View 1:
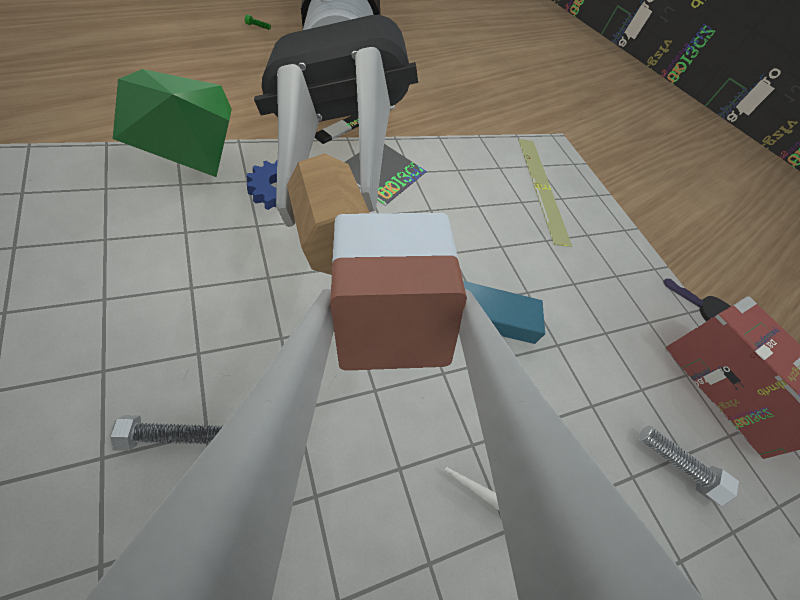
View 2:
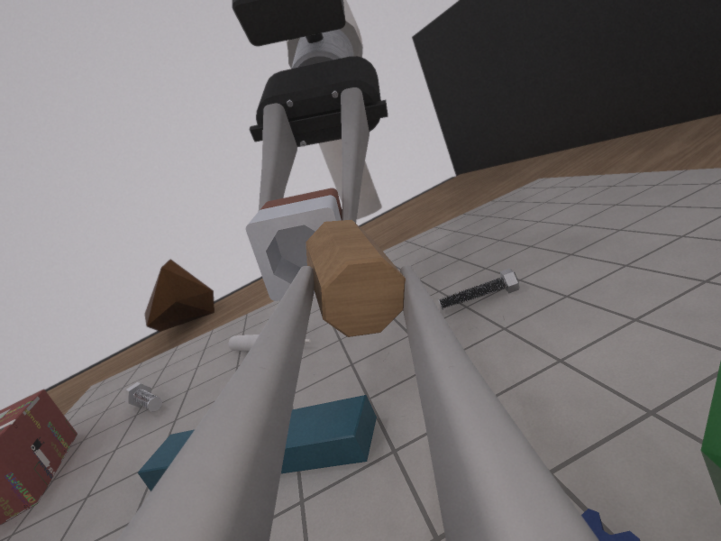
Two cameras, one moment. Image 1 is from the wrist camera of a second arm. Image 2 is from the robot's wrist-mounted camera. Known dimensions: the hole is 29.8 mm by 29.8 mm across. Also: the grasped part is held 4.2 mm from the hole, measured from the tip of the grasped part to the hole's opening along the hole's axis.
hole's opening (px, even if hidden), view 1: (391, 256)
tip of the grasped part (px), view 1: (342, 248)
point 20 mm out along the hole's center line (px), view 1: (388, 223)
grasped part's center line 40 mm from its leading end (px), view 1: (324, 193)
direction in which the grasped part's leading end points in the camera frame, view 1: [0.30, 0.71, -0.64]
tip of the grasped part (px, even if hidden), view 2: (338, 251)
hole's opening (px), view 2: (300, 257)
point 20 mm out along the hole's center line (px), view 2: (293, 275)
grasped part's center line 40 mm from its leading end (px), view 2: (359, 289)
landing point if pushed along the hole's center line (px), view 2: (339, 247)
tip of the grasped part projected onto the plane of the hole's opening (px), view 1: (342, 255)
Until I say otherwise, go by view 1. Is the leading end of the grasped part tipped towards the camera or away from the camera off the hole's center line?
towards
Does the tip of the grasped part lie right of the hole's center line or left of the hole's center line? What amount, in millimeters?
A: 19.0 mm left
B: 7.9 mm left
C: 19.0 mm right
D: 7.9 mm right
A
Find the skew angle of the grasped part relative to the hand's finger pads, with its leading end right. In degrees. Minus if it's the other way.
+13
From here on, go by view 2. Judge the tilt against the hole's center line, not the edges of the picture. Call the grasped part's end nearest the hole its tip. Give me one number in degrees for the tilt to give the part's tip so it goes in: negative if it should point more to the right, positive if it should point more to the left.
-13°
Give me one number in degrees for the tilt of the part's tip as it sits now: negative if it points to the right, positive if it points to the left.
+13°
